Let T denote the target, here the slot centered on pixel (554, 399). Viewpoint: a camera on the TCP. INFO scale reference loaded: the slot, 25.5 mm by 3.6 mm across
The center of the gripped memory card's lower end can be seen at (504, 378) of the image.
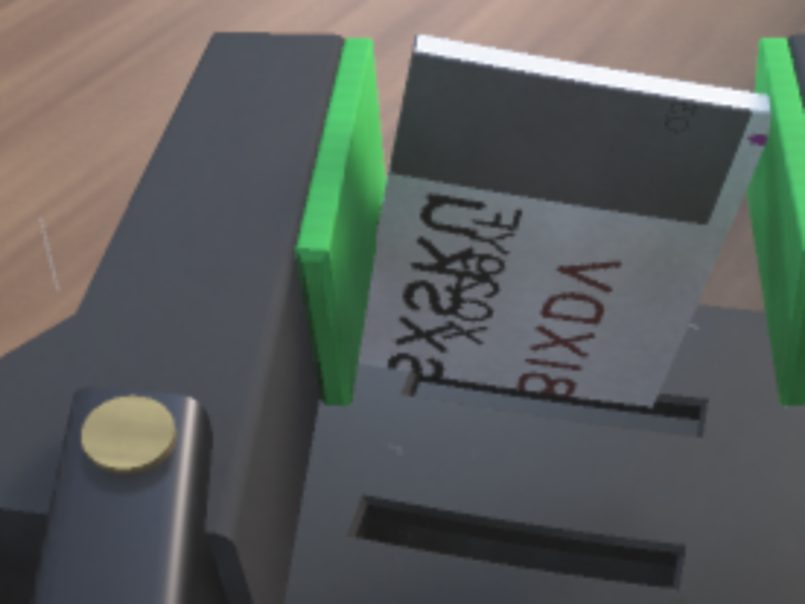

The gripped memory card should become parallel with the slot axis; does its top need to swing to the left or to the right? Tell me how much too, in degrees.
left, 12.1 degrees
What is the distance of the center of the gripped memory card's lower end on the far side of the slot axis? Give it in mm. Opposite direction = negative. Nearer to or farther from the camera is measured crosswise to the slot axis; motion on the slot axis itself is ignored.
-6.6
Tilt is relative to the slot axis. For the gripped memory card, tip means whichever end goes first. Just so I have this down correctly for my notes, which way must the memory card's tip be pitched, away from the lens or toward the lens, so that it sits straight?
Toward
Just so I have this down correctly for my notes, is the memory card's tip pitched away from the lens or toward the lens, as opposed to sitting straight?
Away
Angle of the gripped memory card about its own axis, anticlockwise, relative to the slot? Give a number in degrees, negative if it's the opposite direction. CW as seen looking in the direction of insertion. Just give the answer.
10.6
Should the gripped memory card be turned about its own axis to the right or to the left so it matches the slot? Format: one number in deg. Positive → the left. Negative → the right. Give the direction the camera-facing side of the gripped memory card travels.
10.6
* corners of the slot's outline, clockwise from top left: (418, 363), (702, 402), (697, 432), (407, 391)
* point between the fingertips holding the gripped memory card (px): (565, 115)
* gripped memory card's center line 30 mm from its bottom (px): (591, 98)
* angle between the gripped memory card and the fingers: 87.4 degrees
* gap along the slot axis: 10.0 mm
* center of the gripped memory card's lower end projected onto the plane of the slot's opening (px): (506, 456)
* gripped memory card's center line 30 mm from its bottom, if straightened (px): (494, 70)
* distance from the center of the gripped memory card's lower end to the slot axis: 7.7 mm
